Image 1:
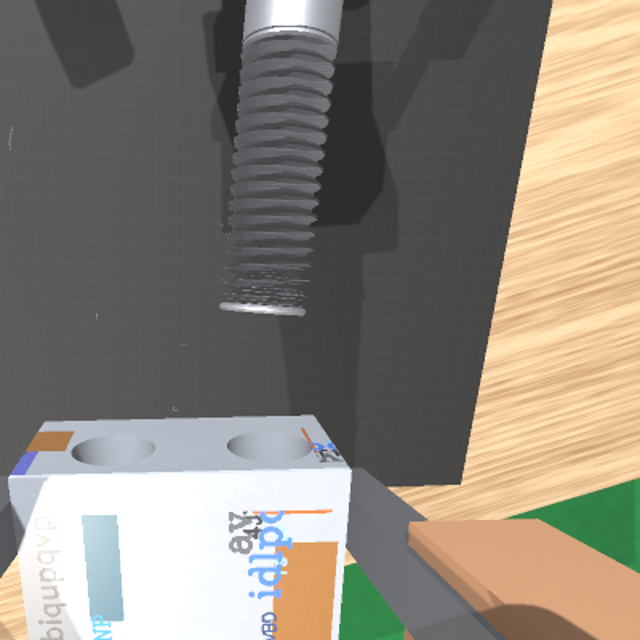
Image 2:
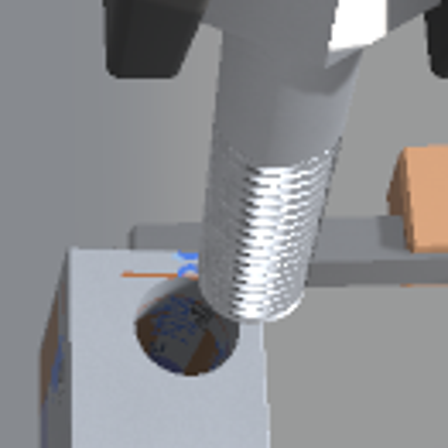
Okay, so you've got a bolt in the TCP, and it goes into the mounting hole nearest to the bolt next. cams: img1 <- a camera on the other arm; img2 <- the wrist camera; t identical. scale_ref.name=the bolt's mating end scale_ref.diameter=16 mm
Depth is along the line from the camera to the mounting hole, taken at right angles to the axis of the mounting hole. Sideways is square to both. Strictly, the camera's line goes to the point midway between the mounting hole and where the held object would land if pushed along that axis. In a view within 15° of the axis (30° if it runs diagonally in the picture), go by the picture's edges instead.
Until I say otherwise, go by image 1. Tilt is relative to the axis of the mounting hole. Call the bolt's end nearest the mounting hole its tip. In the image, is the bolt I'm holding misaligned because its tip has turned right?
No
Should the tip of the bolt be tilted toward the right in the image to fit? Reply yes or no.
yes
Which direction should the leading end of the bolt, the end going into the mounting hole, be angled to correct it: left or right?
right
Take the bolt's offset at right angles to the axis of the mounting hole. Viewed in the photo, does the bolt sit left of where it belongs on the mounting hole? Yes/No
Yes
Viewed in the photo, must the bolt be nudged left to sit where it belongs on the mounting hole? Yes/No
No
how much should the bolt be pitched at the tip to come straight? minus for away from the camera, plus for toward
-8°
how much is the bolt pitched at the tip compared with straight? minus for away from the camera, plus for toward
+8°
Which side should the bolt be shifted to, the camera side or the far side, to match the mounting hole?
The far side, 5 mm.
